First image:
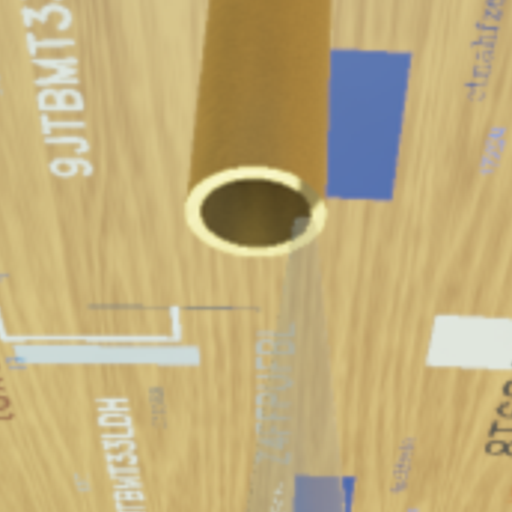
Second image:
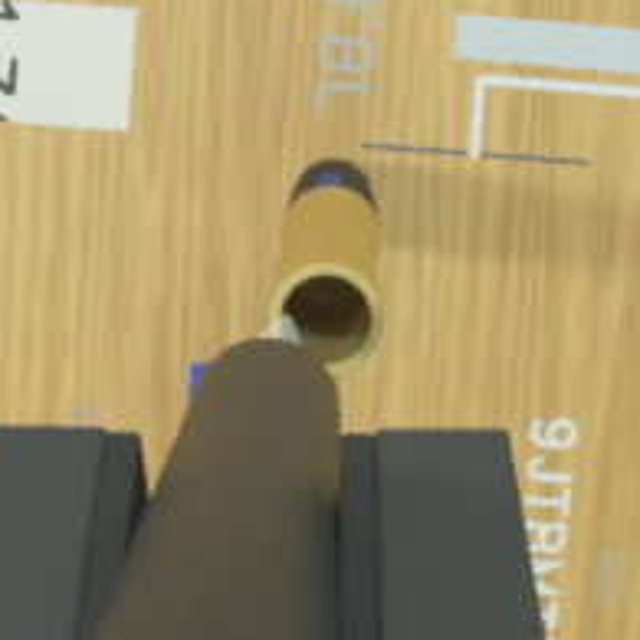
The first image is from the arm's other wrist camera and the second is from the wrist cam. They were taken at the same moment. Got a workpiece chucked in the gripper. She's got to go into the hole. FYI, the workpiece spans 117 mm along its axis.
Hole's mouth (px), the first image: [255, 213]
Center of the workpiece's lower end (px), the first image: [305, 223]
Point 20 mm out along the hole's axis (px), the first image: [245, 377]
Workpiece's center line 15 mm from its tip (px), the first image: [300, 345]
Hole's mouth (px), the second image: [326, 319]
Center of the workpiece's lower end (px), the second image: [284, 323]
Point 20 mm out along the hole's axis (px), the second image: [324, 353]
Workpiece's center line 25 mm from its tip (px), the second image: [275, 368]
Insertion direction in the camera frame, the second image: [0.00, -0.08, 1.00]
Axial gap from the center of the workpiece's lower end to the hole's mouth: 1.6 mm
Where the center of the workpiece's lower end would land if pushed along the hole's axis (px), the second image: [284, 321]
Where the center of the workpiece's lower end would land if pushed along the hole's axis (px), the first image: [305, 211]
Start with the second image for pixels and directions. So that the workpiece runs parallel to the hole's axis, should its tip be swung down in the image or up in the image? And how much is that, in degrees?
0 degrees
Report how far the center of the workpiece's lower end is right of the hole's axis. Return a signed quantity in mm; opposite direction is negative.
-5.0
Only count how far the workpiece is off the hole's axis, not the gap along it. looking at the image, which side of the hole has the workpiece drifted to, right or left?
left
